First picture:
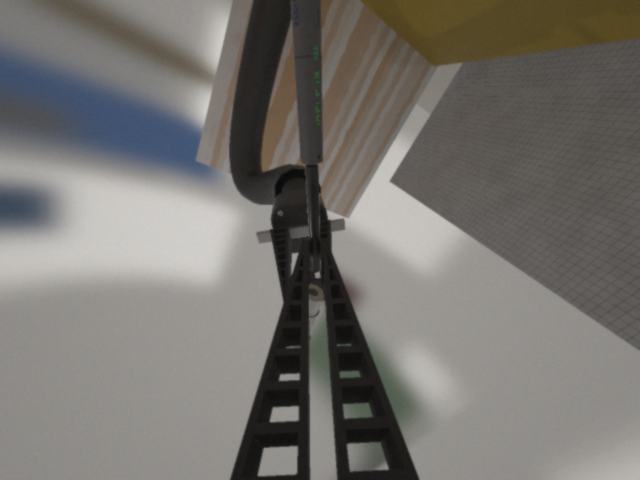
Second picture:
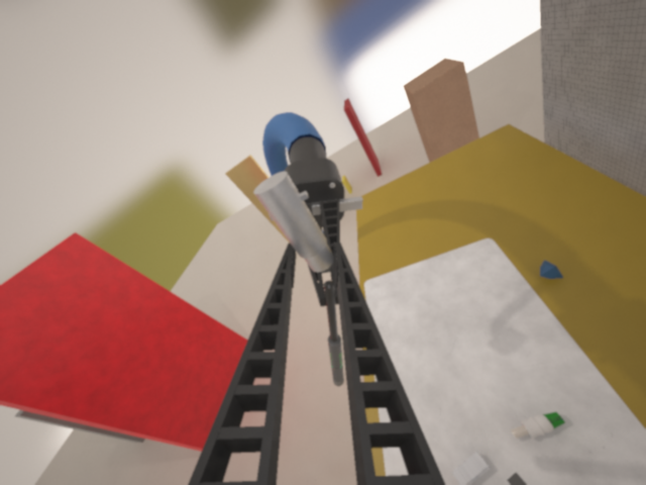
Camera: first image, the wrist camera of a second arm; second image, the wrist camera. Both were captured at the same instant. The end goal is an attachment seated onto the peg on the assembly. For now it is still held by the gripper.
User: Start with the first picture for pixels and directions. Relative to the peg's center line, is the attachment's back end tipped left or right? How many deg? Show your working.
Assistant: Leading end at (313, 292)
50 mm back along its center line: (291, 342)
If it were straight, that would be at (315, 341)
The difference has a component of 24.1 px left
At about 1.35 px/mm, that's 24.1 / 1.35 = 17.9 mm
Its back end leans asin(17.9 / 50) = 21° that way, so its leading end points right
Final answer: Left, 21°
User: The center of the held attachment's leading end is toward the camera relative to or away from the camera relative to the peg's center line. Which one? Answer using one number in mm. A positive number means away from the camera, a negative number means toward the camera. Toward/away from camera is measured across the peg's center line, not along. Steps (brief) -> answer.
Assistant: Leading end at (313, 292), peg at (315, 271)
Gap along the axis ≈ 12.3 mm
Pushed straight on, it lands at (312, 277)
Its miss has a component of 5.8 px toward the camera
Scale that way ≈ 1.03 px/mm
Offset = 5.8 / 1.03 = 5.6 mm
Final answer: -5.6
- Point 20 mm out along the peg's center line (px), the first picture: (316, 294)
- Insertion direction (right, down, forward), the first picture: [-0.02, -0.86, -0.52]
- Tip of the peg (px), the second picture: (328, 282)
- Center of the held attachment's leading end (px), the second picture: (322, 262)
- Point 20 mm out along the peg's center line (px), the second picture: (326, 258)
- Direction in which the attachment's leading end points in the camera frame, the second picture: [0.44, 0.70, 0.56]
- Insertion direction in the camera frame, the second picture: [0.09, 0.78, 0.62]
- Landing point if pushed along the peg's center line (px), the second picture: (324, 276)
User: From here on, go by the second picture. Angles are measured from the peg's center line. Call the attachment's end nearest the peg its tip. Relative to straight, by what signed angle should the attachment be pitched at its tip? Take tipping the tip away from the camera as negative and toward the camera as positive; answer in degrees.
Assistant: -2°
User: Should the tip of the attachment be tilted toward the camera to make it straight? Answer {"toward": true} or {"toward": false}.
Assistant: {"toward": false}
